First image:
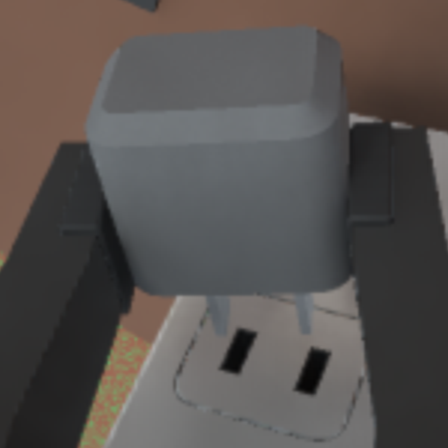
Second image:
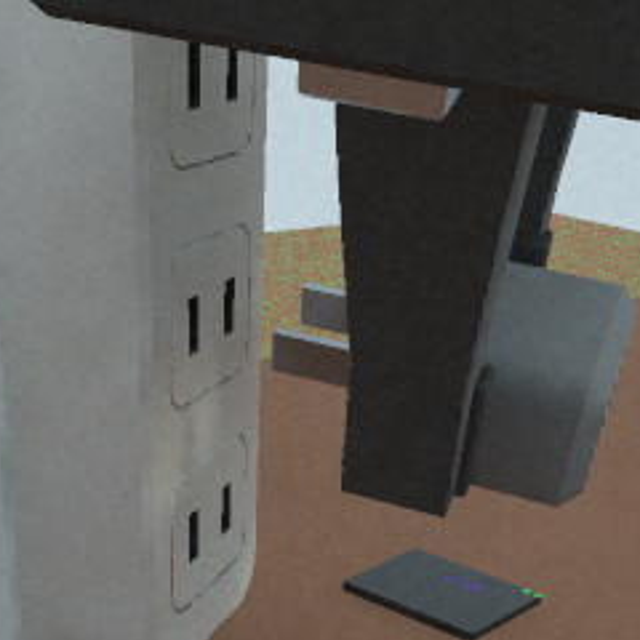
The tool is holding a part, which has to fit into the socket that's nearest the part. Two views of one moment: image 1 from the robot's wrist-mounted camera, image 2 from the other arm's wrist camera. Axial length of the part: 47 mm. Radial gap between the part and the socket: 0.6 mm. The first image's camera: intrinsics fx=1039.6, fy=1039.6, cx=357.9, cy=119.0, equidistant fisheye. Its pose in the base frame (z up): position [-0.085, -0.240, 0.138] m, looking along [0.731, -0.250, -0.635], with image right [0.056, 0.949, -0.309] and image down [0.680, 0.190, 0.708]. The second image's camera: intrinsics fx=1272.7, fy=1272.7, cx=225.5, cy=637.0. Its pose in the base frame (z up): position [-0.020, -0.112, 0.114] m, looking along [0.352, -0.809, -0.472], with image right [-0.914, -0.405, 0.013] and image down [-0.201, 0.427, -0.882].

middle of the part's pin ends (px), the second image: (287, 325)
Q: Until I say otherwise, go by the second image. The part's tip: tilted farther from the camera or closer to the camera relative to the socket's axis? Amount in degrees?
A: closer, 5°
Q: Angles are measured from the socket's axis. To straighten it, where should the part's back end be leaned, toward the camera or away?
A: It should be leaned toward the camera.
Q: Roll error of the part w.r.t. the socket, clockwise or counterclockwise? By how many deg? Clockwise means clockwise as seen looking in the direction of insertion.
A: counterclockwise, 17°
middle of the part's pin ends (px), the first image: (265, 320)
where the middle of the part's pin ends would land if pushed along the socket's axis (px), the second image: (212, 315)
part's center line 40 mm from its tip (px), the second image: (559, 388)
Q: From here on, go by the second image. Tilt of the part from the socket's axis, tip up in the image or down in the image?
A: up
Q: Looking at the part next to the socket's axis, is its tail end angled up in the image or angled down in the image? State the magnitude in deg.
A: down, 6°
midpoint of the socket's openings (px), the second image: (212, 315)
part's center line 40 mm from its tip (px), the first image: (220, 113)
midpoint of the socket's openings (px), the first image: (275, 361)
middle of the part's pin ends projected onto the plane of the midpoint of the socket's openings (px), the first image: (275, 360)
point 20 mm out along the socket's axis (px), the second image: (338, 331)
